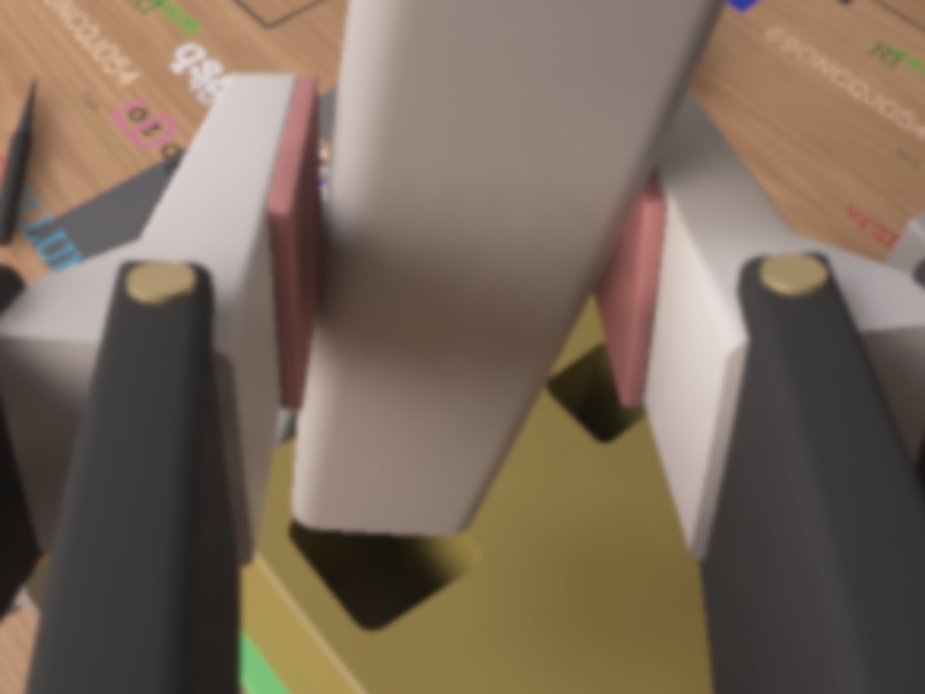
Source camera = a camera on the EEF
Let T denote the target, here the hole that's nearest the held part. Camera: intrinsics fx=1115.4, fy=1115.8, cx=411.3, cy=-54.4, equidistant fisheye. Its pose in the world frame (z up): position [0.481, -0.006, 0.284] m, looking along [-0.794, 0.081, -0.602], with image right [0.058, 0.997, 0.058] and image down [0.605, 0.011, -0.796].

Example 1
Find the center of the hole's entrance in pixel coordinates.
[383, 543]

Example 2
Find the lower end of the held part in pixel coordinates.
[385, 451]

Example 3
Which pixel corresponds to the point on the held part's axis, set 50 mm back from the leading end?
[437, 274]

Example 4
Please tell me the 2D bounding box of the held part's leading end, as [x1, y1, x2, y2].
[291, 368, 474, 536]

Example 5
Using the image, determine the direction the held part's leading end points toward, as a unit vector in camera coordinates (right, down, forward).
[-0.13, 0.75, 0.65]

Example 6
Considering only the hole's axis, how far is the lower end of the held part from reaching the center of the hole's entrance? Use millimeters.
38 mm

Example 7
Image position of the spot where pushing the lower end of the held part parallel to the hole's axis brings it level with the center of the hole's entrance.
[376, 547]

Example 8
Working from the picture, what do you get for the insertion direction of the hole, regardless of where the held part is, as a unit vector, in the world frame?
[0.00, 0.00, -1.00]

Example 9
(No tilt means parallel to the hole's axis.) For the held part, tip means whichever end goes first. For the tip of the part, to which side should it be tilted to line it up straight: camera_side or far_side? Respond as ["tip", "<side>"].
["tip", "camera_side"]

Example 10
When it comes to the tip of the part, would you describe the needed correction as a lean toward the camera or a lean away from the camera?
Toward

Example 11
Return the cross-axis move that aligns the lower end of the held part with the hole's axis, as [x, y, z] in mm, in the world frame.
[-0.6, 1.2, 0.0]

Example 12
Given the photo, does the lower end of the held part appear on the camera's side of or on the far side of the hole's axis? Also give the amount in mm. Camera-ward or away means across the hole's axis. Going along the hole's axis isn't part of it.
camera's side, 1 mm

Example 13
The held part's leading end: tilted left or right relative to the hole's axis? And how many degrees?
left, 5°

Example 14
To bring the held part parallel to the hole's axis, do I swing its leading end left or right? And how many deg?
right, 5°

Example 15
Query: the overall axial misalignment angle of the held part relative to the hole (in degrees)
6°
